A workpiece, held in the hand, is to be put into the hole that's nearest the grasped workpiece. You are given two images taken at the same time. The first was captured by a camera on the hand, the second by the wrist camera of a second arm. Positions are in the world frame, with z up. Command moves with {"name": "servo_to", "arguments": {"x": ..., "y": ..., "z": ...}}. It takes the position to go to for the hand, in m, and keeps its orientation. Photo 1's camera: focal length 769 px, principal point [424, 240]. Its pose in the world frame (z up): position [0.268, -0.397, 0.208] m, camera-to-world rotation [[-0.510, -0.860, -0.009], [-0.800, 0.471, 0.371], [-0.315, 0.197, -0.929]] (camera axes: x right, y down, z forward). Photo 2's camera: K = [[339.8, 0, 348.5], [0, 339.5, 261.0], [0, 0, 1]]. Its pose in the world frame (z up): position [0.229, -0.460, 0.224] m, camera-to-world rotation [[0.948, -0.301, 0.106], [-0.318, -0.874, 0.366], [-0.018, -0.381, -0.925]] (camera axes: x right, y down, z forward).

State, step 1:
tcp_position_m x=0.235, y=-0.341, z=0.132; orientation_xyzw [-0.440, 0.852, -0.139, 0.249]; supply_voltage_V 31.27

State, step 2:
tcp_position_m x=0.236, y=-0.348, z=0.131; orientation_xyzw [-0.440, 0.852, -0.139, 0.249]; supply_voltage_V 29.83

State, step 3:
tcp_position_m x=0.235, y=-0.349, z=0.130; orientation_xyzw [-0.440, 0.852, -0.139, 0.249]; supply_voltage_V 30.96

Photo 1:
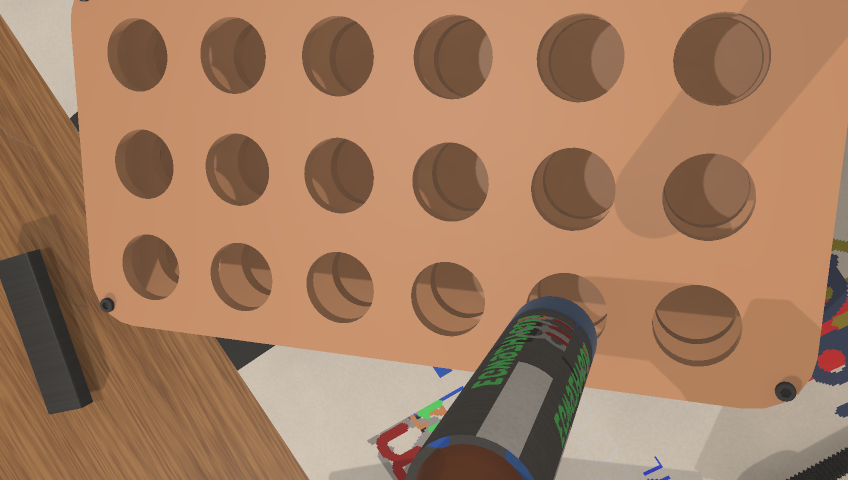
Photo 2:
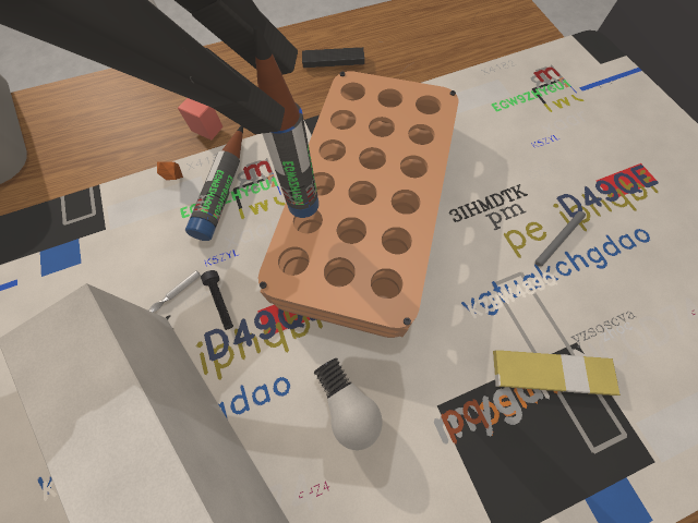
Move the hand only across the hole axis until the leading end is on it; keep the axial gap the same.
{"name": "servo_to", "arguments": {"x": 0.235, "y": -0.349, "z": 0.130}}

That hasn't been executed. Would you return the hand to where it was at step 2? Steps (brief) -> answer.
Now at x=0.235, y=-0.349, z=0.130
Move by x=0.001, y=0.001, z=0.001
x: 0.235 + 0.001 = 0.236
y: -0.349 + 0.001 = -0.348
z: 0.130 + 0.001 = 0.131
Answer: {"name": "servo_to", "arguments": {"x": 0.236, "y": -0.348, "z": 0.131}}

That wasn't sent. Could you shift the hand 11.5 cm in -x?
{"name": "servo_to", "arguments": {"x": 0.120, "y": -0.349, "z": 0.130}}
